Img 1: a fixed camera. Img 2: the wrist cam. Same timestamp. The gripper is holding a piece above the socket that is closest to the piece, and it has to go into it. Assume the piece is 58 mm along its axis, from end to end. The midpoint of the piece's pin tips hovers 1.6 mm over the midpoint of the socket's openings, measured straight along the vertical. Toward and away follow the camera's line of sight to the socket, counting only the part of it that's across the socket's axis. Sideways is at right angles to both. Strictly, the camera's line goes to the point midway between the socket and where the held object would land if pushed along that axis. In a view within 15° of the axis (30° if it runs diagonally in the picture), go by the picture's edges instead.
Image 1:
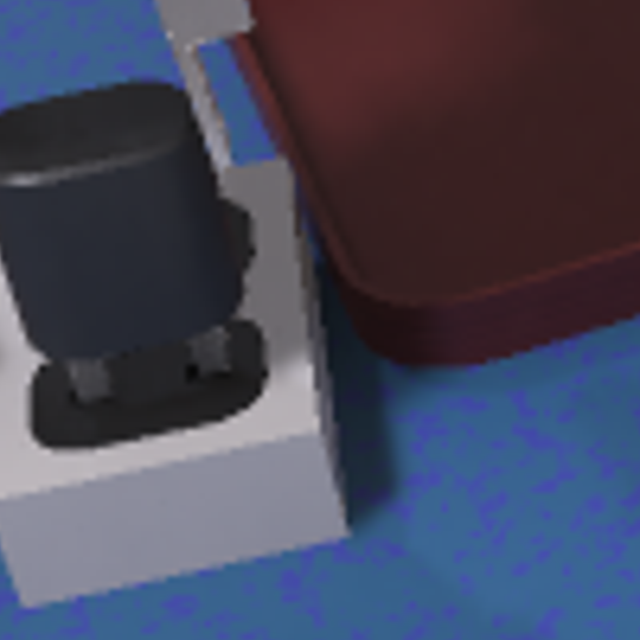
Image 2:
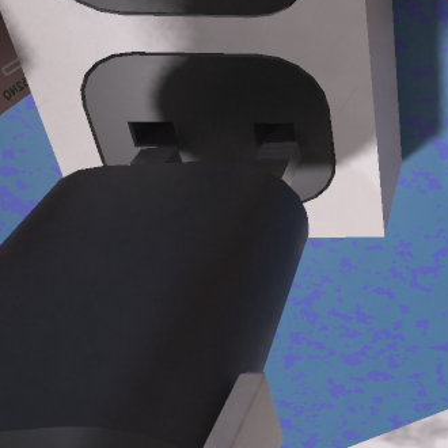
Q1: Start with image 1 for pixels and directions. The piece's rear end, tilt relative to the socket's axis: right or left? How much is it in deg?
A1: 1° right

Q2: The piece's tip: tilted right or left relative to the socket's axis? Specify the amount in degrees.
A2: 1° left

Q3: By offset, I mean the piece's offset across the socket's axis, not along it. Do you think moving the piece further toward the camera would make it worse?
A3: Yes

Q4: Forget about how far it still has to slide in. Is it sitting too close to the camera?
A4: Yes

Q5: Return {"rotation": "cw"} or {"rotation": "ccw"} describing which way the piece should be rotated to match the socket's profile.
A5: {"rotation": "cw"}

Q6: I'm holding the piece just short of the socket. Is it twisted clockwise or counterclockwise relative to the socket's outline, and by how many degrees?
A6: Counterclockwise, 3 degrees.

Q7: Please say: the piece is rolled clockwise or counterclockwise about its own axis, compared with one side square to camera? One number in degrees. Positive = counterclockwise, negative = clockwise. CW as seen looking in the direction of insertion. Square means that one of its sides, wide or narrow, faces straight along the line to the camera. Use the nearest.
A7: -5

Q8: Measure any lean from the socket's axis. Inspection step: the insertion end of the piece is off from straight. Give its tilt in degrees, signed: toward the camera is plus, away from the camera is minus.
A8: -3°

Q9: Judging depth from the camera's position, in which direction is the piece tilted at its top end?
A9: Toward the camera's position

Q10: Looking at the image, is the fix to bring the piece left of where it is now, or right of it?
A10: The fix is to bring it left.

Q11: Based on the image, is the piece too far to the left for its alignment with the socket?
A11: No
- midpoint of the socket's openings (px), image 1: (148, 381)
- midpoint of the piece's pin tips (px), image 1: (156, 381)
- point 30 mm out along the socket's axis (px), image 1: (106, 250)
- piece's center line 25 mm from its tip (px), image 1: (125, 275)
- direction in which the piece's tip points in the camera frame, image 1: [0.06, 0.76, 0.65]
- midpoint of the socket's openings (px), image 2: (214, 134)
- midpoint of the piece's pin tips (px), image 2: (224, 151)
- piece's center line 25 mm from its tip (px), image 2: (161, 257)
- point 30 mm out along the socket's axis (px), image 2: (124, 255)
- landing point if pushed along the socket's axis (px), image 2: (227, 146)
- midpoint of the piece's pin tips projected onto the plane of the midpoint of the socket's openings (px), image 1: (159, 387)

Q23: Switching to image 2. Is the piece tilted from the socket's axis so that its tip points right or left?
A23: left
